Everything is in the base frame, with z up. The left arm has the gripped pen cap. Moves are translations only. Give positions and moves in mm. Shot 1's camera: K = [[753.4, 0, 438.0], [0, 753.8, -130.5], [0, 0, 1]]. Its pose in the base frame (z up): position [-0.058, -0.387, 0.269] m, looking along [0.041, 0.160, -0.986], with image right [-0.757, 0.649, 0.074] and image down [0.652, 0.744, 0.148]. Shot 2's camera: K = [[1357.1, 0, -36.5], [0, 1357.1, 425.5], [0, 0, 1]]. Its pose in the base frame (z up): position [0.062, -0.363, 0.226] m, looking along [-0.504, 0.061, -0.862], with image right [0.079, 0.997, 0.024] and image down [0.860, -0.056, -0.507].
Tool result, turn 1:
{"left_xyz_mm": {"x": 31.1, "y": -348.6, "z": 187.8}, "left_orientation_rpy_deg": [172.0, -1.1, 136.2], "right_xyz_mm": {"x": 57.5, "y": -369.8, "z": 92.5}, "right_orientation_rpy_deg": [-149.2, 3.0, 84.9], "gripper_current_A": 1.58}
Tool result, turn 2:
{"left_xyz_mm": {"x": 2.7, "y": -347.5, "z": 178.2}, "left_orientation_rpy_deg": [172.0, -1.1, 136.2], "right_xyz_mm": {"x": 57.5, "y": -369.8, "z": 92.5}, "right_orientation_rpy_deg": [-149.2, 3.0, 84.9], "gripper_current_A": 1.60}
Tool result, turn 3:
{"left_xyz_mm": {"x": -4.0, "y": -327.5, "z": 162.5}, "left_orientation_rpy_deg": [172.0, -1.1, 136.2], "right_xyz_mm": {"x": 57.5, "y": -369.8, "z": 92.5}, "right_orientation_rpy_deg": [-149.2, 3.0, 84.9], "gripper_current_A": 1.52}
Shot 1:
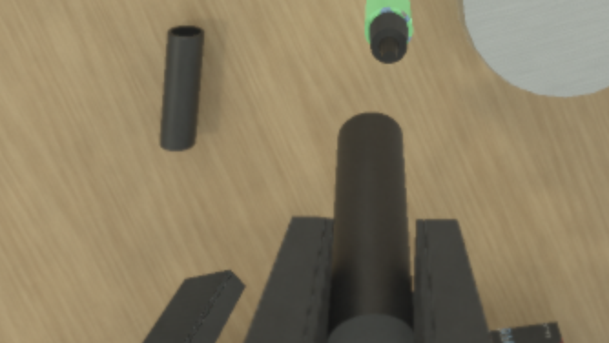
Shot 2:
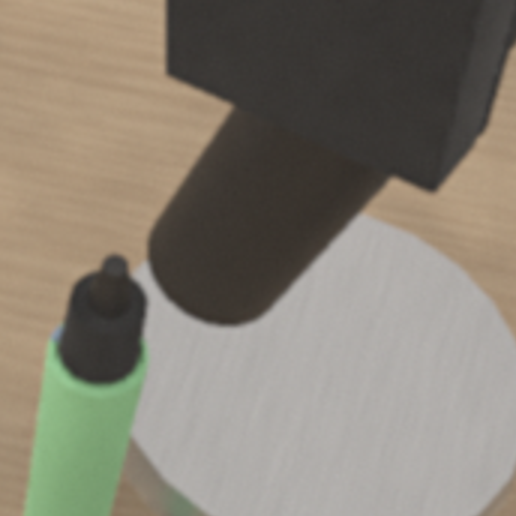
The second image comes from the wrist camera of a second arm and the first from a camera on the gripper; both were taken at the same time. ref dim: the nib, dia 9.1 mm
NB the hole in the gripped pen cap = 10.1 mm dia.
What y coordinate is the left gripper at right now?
-327.5

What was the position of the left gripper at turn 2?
{"x": 2.7, "y": -347.5, "z": 178.2}

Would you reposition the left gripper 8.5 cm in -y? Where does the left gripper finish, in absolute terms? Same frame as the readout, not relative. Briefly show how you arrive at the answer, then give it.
Now at {"x": -4.0, "y": -327.5, "z": 162.5}
Move by {"x": 0.0, "y": -85.0, "z": 0.0}
x: -4.0 + 0.0 = -4.0
y: -327.5 - 85.0 = -412.5
z: 162.5 + 0.0 = 162.5
=> {"x": -4.0, "y": -412.5, "z": 162.5}
